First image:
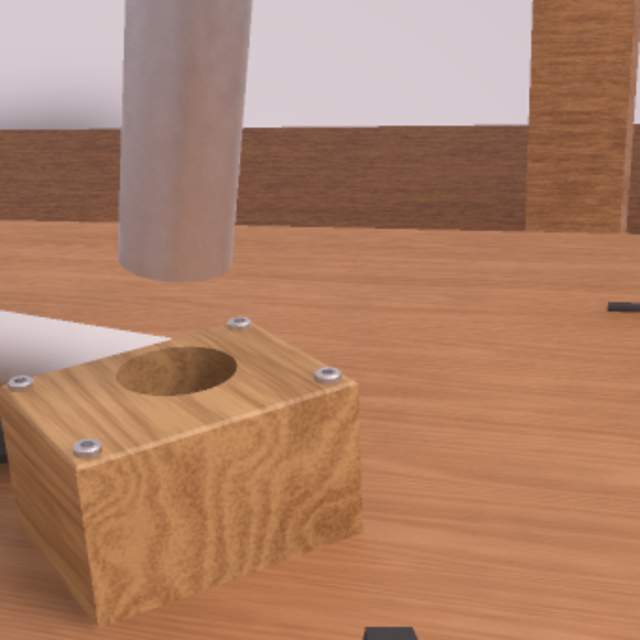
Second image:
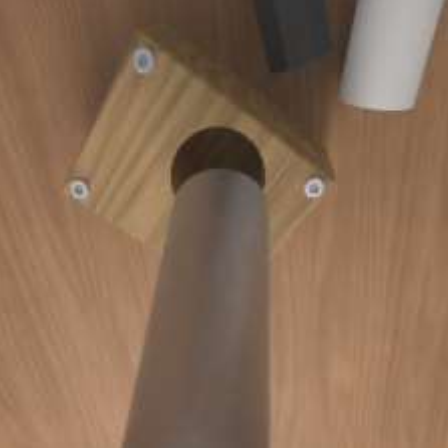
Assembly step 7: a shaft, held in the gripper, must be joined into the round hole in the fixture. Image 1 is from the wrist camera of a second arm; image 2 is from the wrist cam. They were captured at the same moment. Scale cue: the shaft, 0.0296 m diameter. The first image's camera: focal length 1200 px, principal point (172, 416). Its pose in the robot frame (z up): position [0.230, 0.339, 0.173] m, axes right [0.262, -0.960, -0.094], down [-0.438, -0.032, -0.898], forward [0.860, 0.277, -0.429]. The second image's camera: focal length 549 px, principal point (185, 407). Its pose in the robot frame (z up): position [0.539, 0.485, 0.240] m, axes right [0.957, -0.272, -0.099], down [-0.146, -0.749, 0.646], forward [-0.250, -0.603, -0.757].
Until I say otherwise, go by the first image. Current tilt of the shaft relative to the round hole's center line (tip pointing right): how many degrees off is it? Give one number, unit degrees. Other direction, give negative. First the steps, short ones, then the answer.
Tip at (174, 259)
50 mm back along its center line: (185, 64)
If it were straight, that would be at (155, 61)
The difference has a component of 29.3 px right
At about 4.18 px/mm, that's 29.3 / 4.18 = 7.0 mm
Its tail end leans asin(7.0 / 50) = 8° that way, so its tip points left
Answer: -8
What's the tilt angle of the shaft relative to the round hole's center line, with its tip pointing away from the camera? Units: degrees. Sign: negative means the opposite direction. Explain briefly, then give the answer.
If it were straight, the shaft would be seen about 72° from end-on
It's seen about 67° from end-on
Its tail end leans 72 - 67 = 5° towards the camera, so its tip points away from the camera
Answer: 5
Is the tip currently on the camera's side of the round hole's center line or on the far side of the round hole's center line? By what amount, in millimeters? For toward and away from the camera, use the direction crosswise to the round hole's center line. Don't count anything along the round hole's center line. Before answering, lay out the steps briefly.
The first image: tip at (174, 259), round hole at (176, 370)
The second image: tip at (220, 216), round hole at (217, 178)
Let g be the gap along the axis, d the offset away from the first image's camera, and s the offset to the right in the first image
s ≈ 2.4 mm
In the first image it looks 28.6 mm out along the axis: 0.92 g + 0.39 d = 28.6
In the second image it looks 2.7 mm across the axis (right is positive): 0.76 d + 0.65 s = 2.7
Solving: g = 30.5 mm, d = 1.5 mm
Answer: far side, 1.5 mm
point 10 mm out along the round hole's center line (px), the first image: (173, 335)
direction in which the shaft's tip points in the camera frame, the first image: [-0.05, 0.86, 0.50]
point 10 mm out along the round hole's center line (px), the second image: (215, 188)
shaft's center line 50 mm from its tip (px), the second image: (208, 326)
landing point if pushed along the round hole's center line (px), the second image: (224, 182)
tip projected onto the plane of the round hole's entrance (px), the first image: (185, 367)
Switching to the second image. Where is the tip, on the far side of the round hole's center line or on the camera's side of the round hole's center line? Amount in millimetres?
far side, 0.9 mm
